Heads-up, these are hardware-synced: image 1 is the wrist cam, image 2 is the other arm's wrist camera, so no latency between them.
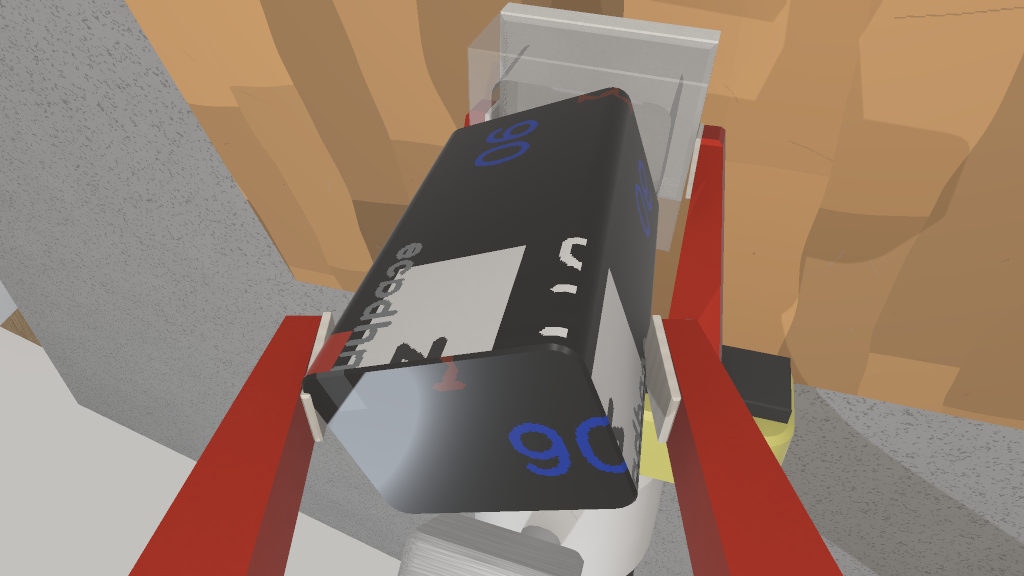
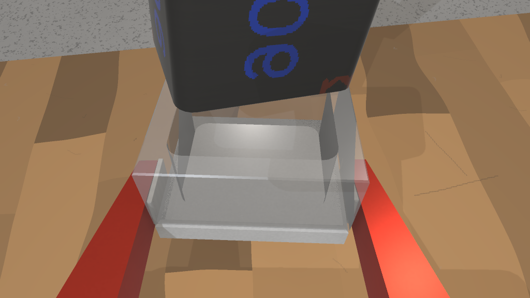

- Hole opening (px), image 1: [574, 156]
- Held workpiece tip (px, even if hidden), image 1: [554, 174]
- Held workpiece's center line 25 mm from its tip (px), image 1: [533, 241]
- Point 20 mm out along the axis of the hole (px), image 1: [550, 204]
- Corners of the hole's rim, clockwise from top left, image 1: [491, 77], [674, 106], [649, 229], [491, 197]
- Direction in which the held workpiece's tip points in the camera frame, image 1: [0.21, -0.63, 0.74]
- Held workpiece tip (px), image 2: [249, 61]
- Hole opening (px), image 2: [254, 110]
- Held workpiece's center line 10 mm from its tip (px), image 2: [253, 19]
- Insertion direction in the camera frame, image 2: [-0.01, 0.65, 0.76]
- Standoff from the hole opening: 12.7 mm
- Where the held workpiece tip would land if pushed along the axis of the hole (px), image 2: [249, 103]
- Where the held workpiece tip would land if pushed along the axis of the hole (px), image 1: [569, 145]
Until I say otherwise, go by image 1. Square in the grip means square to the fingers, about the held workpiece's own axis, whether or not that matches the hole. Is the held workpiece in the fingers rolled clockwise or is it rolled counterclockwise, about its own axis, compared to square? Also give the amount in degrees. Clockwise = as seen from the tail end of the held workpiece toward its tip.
Counterclockwise, 22°
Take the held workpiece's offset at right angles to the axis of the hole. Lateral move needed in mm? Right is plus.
2.1 mm
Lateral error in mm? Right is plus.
-2.1 mm
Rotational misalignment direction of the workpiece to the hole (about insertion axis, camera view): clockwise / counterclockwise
counterclockwise
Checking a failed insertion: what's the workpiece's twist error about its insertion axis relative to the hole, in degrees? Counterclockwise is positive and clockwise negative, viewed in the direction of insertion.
23°
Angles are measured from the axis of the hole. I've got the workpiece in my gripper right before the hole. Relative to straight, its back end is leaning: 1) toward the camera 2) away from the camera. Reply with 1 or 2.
1
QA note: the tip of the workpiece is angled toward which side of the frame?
Left
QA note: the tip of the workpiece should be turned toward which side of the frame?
Right
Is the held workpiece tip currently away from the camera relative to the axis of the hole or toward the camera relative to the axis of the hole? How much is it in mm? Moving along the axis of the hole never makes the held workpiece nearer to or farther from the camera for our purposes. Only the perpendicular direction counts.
Toward, 2.1 mm
